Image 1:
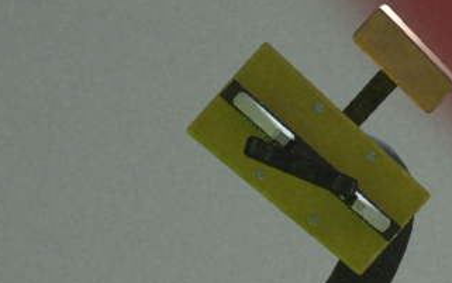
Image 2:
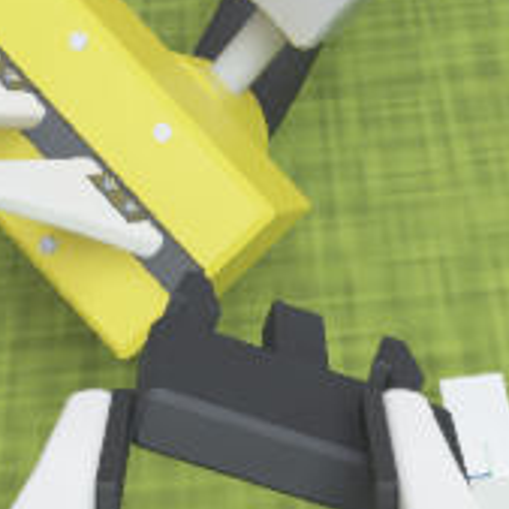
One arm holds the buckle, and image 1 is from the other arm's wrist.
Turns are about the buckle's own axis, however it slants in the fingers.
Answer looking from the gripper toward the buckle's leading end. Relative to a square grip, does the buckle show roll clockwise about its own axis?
yes

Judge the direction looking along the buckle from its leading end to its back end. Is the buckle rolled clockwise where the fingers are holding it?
no

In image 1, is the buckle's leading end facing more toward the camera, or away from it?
toward
